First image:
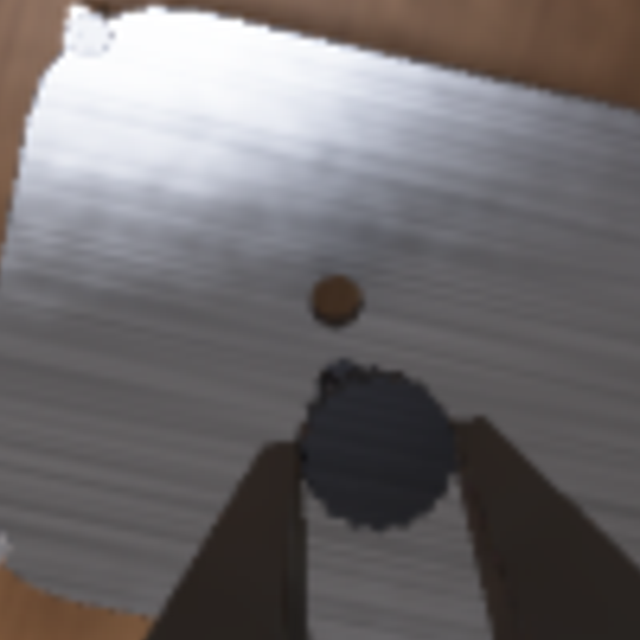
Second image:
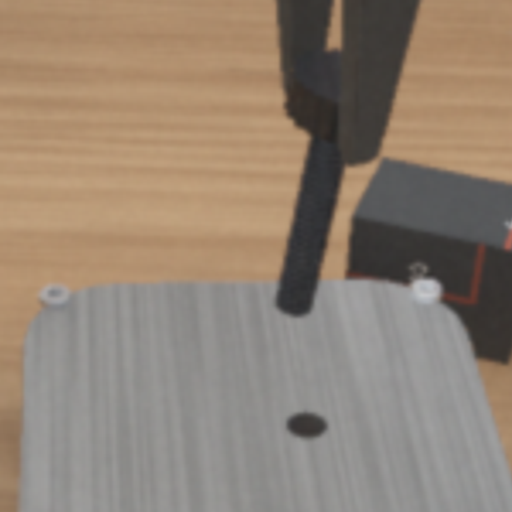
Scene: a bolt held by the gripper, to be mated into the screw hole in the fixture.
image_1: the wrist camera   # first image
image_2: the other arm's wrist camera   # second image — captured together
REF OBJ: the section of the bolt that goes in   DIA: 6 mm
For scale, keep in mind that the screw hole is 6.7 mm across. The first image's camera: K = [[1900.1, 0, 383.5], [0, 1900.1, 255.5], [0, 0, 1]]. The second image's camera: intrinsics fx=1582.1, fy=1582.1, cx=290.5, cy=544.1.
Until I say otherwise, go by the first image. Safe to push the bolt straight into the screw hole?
Not yet. Tilt the bolt's tail end 4° left and 6° down in the image, pivoting on its tip. Shift the bolt 4 mm up in the image. Then push it straight in.
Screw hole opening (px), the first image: [336, 302]
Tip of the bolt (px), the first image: [342, 385]
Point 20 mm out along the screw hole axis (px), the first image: [339, 343]
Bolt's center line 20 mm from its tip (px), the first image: [360, 418]
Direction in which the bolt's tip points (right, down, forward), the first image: [-0.11, -0.10, 0.99]
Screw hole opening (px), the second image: [306, 425]
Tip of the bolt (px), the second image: [293, 305]
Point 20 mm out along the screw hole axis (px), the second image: [314, 322]
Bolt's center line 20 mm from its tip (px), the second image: [318, 191]
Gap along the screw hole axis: 24 mm
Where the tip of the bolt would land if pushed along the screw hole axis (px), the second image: [284, 430]
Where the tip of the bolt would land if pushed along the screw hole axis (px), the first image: [338, 332]
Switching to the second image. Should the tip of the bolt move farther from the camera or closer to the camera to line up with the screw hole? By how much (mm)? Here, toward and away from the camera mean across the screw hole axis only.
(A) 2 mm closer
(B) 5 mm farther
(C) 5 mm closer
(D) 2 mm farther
D
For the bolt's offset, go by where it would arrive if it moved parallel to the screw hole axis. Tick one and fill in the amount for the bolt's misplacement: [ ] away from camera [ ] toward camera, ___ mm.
Toward camera, 2 mm
